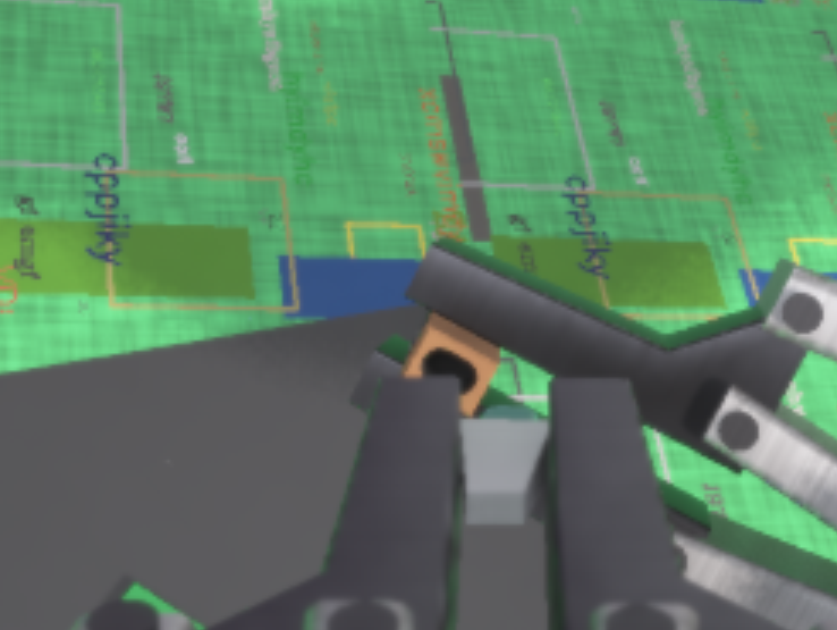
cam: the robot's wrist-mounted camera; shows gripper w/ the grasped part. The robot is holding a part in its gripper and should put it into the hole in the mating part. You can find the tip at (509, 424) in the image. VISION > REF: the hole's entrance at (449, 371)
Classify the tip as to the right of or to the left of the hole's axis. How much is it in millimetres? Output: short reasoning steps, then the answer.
Tip at (509, 424), hole at (449, 371)
Gap along the axis ≈ 25.1 mm
Pushed straight in, it lands at (509, 377)
Its miss has a component of 60.3 px to the right
Scale that way ≈ 9.16 px/mm
Offset = 60.3 / 9.16 = 6.6 mm
Answer: Right, 6.6 mm
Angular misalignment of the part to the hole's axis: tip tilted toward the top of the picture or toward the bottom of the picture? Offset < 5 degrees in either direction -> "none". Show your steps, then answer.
Tip at (509, 424)
30 mm back along its center line: (497, 496)
If it were straight, that would be at (509, 504)
The difference has a component of 7.2 px toward the top of the picture
At about 12.7 px/mm, that's 7.2 / 12.7 = 0.6 mm
Its back end leans asin(0.6 / 30) = 1° that way, so its tip points toward the bottom of the picture
Answer: none
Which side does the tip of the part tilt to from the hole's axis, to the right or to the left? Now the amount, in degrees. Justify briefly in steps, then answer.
Tip at (509, 424)
30 mm back along its center line: (497, 496)
If it were straight, that would be at (509, 504)
The difference has a component of 12.4 px to the left
At about 12.91 px/mm, that's 12.4 / 12.91 = 1.0 mm
Its back end leans asin(1.0 / 30) = 2° that way, so its tip points to the right
Answer: Right, 2 degrees
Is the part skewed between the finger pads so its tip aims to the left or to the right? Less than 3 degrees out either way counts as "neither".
neither
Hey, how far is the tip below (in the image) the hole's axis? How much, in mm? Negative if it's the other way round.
+0.7
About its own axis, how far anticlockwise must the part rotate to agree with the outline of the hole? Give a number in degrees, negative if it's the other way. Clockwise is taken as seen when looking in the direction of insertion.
-28
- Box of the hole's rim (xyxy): [421, 349, 476, 394]
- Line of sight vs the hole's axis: 10 degrees
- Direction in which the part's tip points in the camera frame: [0.03, -0.06, 1.00]
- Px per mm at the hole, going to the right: 9.2
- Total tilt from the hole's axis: 2 degrees
